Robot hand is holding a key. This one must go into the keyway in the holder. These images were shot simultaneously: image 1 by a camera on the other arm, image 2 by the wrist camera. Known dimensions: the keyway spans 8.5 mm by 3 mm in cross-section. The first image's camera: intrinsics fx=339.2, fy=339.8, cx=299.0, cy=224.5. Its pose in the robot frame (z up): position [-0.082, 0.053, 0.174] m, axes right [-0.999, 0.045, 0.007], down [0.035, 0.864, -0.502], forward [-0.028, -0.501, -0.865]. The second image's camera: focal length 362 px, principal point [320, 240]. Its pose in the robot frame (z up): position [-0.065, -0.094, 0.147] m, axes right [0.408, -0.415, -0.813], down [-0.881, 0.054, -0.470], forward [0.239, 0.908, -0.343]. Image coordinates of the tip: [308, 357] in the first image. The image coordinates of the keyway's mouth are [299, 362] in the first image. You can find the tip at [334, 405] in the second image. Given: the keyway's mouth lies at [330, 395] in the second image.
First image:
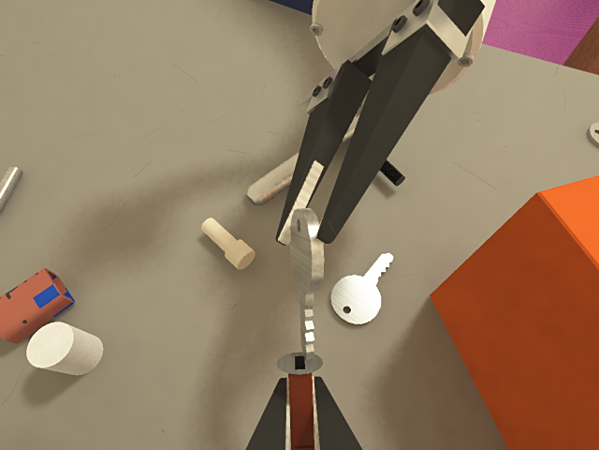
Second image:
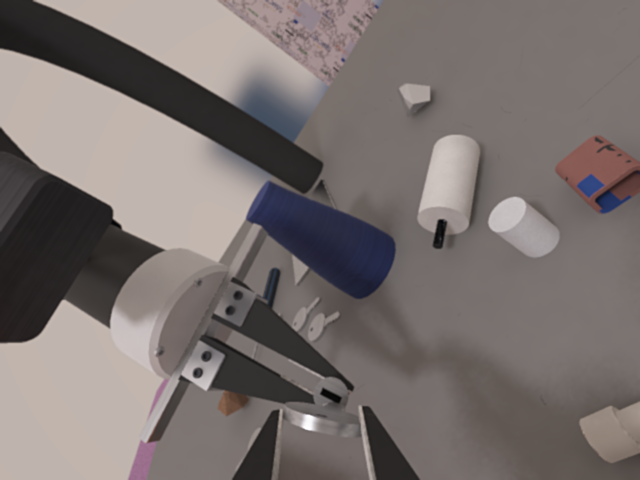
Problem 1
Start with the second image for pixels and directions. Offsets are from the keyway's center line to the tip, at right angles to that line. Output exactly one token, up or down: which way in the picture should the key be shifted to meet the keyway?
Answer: up

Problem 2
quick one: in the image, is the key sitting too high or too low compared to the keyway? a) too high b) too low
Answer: b

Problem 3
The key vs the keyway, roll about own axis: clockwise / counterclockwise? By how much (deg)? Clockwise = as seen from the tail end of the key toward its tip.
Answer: counterclockwise, 14°

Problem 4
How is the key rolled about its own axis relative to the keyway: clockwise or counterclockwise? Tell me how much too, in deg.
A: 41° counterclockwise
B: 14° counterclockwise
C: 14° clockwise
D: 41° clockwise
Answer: B

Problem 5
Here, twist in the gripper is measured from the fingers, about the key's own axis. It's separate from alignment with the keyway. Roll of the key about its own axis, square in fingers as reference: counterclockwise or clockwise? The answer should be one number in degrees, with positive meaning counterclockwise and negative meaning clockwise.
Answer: -14

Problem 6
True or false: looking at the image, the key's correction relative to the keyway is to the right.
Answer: False

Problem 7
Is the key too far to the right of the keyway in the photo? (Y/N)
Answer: Y

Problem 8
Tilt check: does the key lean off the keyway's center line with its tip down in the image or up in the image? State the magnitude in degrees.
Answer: 0°

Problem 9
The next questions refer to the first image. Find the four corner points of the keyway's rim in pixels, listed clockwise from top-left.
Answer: [294, 356], [304, 355], [305, 369], [295, 369]

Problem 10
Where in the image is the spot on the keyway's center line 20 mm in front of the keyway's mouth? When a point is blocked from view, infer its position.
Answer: [297, 297]

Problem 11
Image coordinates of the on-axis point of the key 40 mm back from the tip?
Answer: [304, 228]

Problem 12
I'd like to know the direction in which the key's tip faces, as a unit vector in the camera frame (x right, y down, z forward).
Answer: [0.03, 1.00, 0.09]

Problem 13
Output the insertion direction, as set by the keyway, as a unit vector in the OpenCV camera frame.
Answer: [0.03, 1.00, 0.07]

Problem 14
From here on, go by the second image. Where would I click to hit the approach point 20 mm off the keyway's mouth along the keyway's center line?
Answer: [325, 401]

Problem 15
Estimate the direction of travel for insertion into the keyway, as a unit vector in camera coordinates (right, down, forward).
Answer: [0.12, 0.31, 0.94]

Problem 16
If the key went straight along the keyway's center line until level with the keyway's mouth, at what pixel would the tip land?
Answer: [334, 405]

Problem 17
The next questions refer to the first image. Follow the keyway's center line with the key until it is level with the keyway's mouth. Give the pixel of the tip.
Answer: [308, 358]
